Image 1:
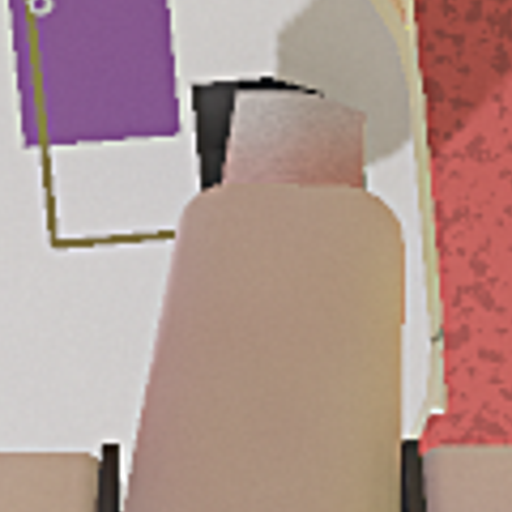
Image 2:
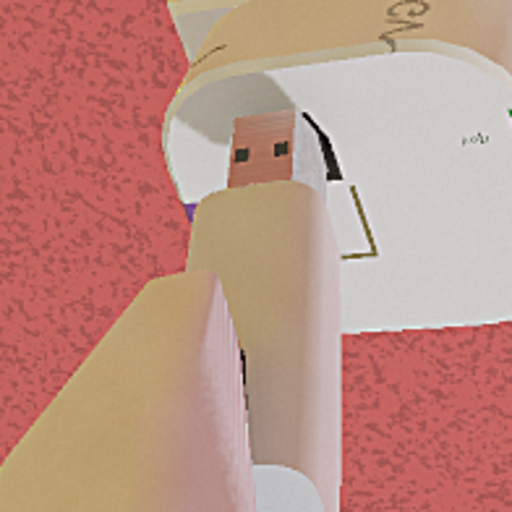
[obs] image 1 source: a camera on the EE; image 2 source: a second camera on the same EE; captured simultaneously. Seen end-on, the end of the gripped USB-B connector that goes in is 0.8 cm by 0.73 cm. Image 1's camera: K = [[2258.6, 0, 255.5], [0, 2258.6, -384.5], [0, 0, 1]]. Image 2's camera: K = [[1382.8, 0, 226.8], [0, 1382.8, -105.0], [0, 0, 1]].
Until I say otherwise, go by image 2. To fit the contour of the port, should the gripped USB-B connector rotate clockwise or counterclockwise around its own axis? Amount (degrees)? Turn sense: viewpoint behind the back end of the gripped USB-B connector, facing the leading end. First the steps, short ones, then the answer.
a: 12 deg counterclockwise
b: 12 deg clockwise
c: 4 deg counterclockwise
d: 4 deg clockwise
Across its leading end, its midline runs from (232, 150) to (318, 136)
Matched to the port, that would run from (233, 152) to (317, 133)
So it's rolled about 4° clockwise
So: c
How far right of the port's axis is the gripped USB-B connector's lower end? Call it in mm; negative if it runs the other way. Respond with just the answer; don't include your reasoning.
-1.4
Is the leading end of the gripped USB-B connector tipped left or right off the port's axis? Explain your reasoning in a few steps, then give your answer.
Leading end at (275, 143)
30 mm back along its center line: (255, 408)
If it were straight, that would be at (177, 389)
The difference has a component of 80.6 px right
At about 14.04 px/mm, that's 80.6 / 14.04 = 5.7 mm
Its back end leans asin(5.7 / 30) = 11° that way, so its leading end points left
So: Left
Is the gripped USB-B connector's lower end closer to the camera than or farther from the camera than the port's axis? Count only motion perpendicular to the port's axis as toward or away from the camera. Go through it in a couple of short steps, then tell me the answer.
Image 2: leading end at (275, 143), port at (289, 150)
Image 1: leading end at (302, 153), port at (263, 148)
Let g be the gap along the axis, d the offset away from image 2's camera, and s the offset to the right in image 2
s ≈ -1.4 mm
In image 2 it looks -0.1 mm out along the axis: 0.63 g + 0.78 d + 0.01 s = -0.1
In image 1 it looks 0.3 mm out along the axis: 0.34 g - 0.49 d + 0.81 s = 0.3
Solving: g = 1.9 mm, d = -1.6 mm
So: Closer
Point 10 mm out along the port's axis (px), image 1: (264, 213)
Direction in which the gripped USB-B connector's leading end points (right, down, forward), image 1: [0.07, -0.29, 0.95]
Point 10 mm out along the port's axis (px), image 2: (262, 219)
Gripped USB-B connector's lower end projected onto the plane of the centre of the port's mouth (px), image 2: (280, 130)
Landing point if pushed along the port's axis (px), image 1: (301, 141)
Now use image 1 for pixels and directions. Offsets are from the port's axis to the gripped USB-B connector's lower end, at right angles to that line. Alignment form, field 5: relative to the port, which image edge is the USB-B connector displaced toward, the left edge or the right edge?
Right edge
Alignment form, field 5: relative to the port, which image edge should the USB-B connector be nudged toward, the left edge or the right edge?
Left edge
